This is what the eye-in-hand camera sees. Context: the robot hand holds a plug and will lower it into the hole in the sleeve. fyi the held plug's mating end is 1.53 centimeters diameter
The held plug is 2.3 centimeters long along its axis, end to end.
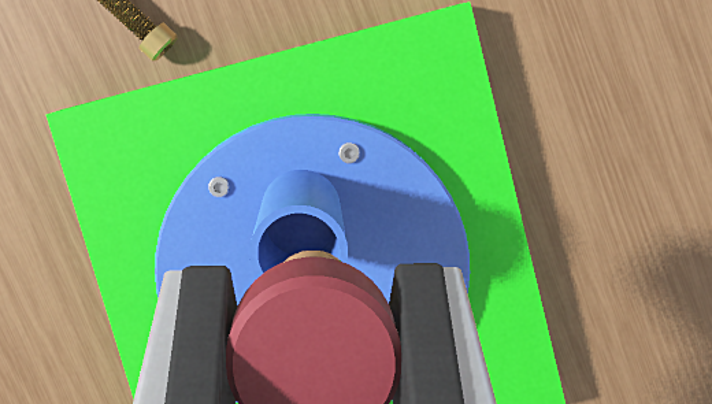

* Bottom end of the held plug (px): [313, 290]
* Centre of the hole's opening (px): [298, 253]
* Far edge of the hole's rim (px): [298, 292]
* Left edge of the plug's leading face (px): [271, 290]
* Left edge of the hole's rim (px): [257, 252]
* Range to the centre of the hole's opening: 13.4 cm
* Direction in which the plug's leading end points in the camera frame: [0.00, -0.10, 0.99]
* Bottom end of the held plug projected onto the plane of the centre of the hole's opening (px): [312, 235]
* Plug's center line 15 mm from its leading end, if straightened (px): [313, 335]

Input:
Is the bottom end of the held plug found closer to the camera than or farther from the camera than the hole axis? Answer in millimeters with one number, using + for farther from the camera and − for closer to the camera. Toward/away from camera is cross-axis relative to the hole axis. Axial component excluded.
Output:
-3.6

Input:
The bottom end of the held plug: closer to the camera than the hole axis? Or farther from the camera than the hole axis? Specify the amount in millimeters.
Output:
3.6 mm closer

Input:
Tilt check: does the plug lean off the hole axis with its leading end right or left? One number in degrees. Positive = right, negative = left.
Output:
0

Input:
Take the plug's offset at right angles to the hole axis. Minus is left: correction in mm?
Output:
-2.6 mm

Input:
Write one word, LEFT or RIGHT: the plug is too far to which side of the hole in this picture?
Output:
RIGHT
